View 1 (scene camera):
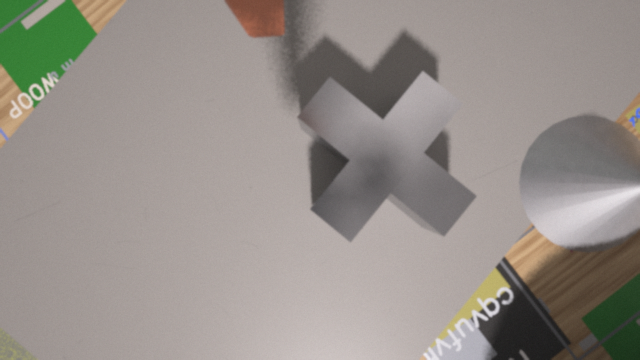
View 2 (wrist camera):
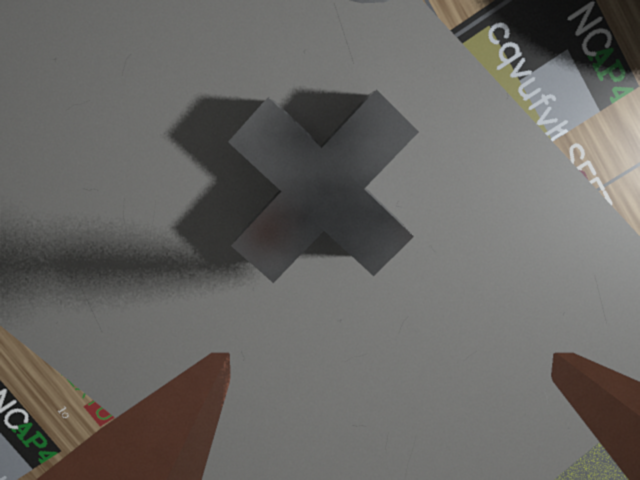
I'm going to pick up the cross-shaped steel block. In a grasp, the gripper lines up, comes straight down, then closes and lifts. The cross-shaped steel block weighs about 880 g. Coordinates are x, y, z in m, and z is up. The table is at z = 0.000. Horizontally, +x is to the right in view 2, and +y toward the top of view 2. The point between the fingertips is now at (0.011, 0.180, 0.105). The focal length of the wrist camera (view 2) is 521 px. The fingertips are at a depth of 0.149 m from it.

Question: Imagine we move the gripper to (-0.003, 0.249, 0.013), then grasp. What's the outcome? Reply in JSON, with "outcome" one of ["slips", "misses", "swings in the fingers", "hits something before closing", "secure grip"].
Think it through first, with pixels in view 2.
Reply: Open fingertips: (224, 120) and (439, 121)
Their height above the table: 0.013 m
Way in: clear.
The fingers overlap it by 0.021 m from their tips.
They meet a corner or a slope.
That's too steep for friction to hold.
Answer: {"outcome": "slips"}

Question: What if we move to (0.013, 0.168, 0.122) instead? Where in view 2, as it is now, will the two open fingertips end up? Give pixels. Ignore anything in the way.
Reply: (226, 437) and (581, 436)
